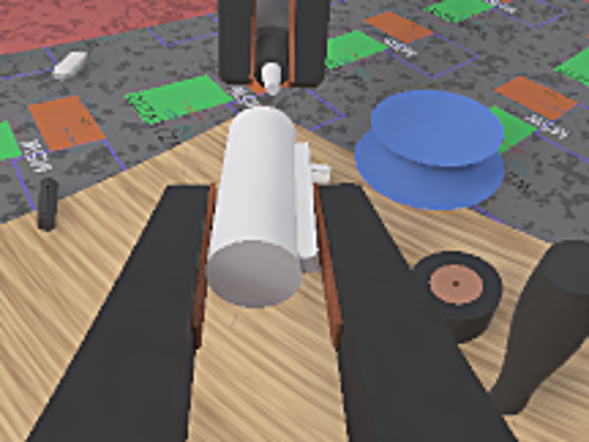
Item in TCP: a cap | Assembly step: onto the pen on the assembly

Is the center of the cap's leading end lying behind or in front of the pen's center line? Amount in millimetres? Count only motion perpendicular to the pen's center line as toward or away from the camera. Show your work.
Leading end at (262, 135), pen at (272, 89)
Gap along the axis ≈ 17.2 mm
Pushed straight on, it lands at (261, 100)
Its miss has a component of 10.3 px away from the viewer
Scale that way ≈ 4.27 px/mm
Offset = 10.3 / 4.27 = 2.4 mm
So: Behind, 2.4 mm

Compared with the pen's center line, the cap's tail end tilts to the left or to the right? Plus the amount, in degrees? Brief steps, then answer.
Leading end at (262, 135)
30 mm back along its center line: (256, 229)
If it were straight, that would be at (264, 223)
The difference has a component of 8.0 px to the left
At about 7.0 px/mm, that's 8.0 / 7.0 = 1.1 mm
Its tail end leans asin(1.1 / 30) = 2° that way, so its leading end points to the right
So: Left, 2°

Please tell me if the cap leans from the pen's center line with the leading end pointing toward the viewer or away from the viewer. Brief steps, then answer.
If it were straight, the cap would be seen about 26° from end-on
It's seen about 28° from end-on
Its tail end leans 28 - 26 = 2° away from the viewer, so its leading end points toward the viewer
So: Toward
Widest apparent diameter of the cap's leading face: 67 px
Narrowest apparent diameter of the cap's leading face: 57 px
